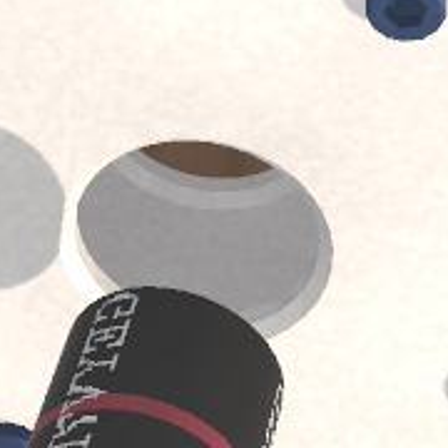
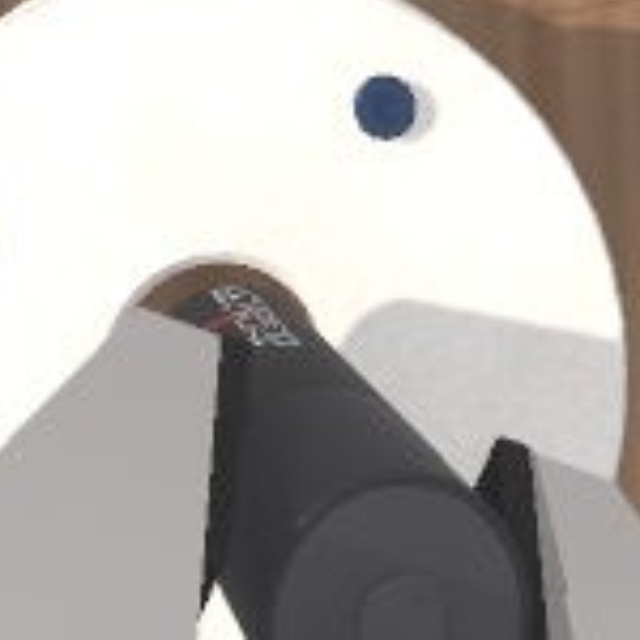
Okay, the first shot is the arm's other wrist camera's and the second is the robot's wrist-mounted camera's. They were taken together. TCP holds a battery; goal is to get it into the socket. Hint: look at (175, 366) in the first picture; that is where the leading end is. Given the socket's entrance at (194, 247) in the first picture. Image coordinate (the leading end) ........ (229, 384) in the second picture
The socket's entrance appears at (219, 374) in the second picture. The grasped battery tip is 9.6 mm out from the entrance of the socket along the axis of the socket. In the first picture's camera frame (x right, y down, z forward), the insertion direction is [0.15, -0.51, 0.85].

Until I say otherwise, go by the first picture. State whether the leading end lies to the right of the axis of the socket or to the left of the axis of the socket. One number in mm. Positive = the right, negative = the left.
-0.2

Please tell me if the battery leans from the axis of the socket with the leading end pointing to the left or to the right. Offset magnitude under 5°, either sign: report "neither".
right

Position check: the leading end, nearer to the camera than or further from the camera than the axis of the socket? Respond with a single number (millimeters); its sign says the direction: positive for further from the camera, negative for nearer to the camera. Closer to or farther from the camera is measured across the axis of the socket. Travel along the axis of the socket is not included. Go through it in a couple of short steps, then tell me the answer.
The first picture: leading end at (175, 366), socket at (194, 247)
The second picture: leading end at (229, 384), socket at (219, 374)
Let g be the gap along the axis, d the offset away from the first picture's camera, and s the offset to the right in the first picture
s ≈ -0.2 mm
In the first picture it looks 7.7 mm out along the axis: 0.66 g + 0.75 d = 7.7
In the second picture it looks 0.8 mm out along the axis: 0.26 g - 0.94 d - 0.21 s = 0.8
Solving: g = 9.6 mm, d = 1.8 mm
Answer: 1.8
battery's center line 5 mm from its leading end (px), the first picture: (157, 423)
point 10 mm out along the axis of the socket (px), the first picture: (181, 350)
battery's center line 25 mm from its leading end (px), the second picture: (298, 480)
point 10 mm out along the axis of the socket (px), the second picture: (224, 411)
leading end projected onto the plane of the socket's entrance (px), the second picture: (224, 350)
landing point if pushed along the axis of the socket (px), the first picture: (188, 267)

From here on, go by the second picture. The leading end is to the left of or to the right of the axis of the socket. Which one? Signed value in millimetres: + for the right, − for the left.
0.4
